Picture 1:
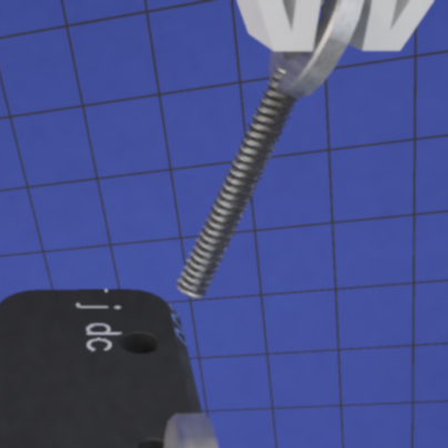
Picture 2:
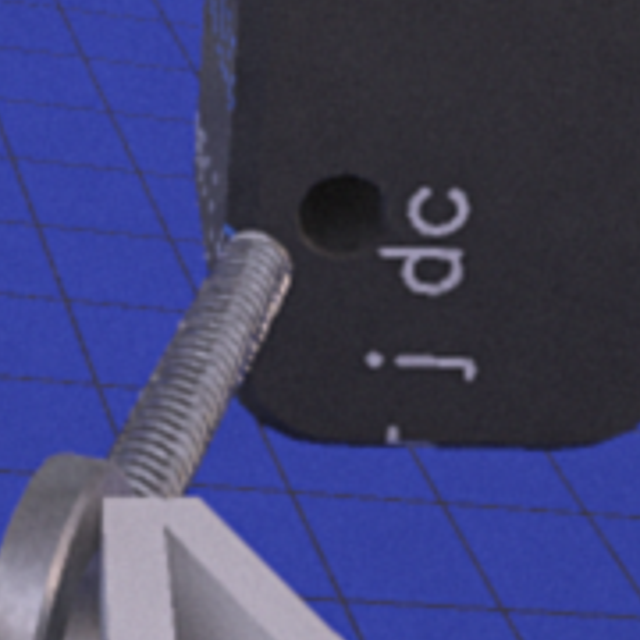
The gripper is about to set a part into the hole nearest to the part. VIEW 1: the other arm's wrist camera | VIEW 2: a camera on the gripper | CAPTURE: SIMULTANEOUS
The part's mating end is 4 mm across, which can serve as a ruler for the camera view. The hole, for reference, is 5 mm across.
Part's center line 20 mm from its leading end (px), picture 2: [149, 468]
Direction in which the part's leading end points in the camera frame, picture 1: [-0.33, 0.83, 0.45]
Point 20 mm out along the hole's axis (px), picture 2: [395, 413]
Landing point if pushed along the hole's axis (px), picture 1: [185, 349]
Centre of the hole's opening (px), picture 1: [139, 342]
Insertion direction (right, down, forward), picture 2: [-0.02, -0.33, 0.94]
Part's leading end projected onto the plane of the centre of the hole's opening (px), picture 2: [242, 186]
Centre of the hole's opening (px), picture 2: [343, 216]
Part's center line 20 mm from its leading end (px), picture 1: [259, 142]
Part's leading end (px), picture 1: [190, 290]
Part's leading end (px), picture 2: [255, 263]
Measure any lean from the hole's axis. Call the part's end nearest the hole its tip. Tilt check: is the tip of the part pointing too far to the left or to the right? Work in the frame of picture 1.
left
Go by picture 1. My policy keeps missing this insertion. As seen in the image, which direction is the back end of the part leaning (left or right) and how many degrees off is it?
Right, 19 degrees
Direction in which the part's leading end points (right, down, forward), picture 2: [0.30, -0.30, 0.91]
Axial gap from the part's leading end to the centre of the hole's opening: 8.7 mm
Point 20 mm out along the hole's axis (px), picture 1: [145, 200]
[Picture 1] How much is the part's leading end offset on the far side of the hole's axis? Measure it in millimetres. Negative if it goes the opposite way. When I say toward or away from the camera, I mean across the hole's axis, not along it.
-0.9
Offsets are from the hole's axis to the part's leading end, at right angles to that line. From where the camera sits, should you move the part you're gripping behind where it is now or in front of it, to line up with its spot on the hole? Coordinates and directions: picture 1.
Behind
